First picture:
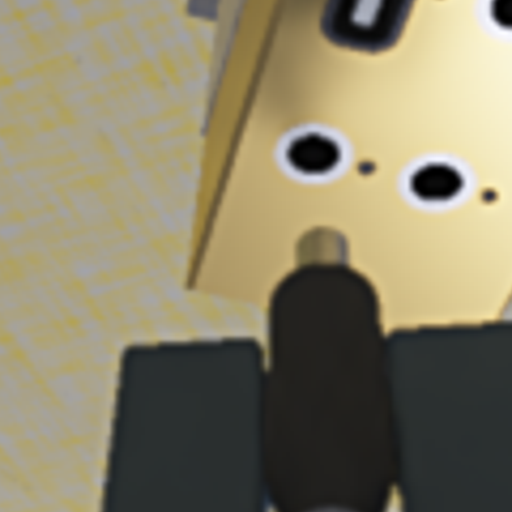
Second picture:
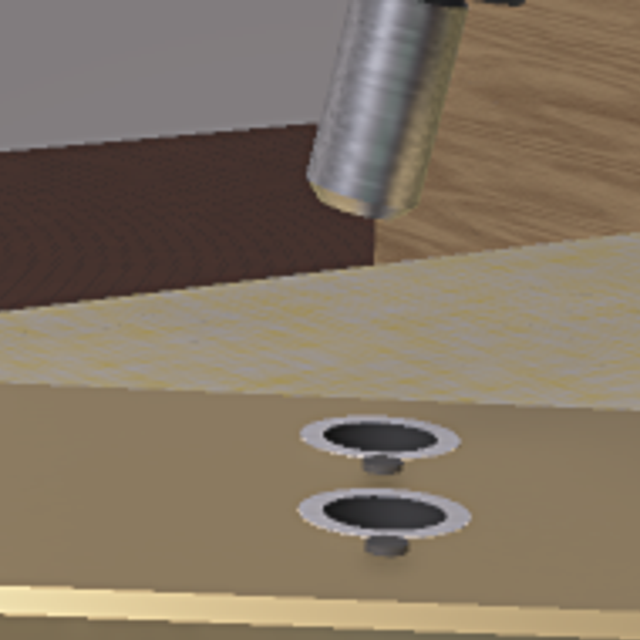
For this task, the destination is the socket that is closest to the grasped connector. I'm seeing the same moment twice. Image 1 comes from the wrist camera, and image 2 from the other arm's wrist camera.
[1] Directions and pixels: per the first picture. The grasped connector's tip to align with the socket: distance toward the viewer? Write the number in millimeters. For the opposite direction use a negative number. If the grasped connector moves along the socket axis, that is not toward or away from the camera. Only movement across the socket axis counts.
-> +2
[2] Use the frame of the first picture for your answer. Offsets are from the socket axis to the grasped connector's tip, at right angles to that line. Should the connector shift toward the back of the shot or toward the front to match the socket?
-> Toward the front
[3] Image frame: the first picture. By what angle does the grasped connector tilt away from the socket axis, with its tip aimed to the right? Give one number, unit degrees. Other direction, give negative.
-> -2
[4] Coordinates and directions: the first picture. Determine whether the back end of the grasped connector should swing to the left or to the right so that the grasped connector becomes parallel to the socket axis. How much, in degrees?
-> left, 2°
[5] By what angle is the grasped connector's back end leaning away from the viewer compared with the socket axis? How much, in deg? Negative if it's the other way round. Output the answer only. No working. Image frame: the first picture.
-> -11
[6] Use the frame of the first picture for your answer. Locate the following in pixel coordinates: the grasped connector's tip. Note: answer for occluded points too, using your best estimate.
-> (322, 245)
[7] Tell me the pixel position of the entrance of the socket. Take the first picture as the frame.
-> (313, 154)
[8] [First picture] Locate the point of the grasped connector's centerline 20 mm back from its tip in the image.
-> (326, 367)
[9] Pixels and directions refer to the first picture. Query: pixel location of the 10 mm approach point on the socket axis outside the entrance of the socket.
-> (310, 219)
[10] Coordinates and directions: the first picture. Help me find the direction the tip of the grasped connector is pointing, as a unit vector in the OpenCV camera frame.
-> [0.08, -0.57, 0.82]
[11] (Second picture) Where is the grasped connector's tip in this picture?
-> (358, 207)
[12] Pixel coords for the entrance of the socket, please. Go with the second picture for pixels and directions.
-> (380, 437)
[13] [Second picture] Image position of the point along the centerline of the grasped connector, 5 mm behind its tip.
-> (384, 103)
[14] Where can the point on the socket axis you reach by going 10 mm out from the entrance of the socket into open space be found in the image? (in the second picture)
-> (390, 234)
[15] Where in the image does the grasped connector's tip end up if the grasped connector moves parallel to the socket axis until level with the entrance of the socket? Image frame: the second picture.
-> (347, 445)
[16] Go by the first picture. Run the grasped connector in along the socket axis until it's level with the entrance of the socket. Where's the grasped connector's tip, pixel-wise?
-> (325, 169)
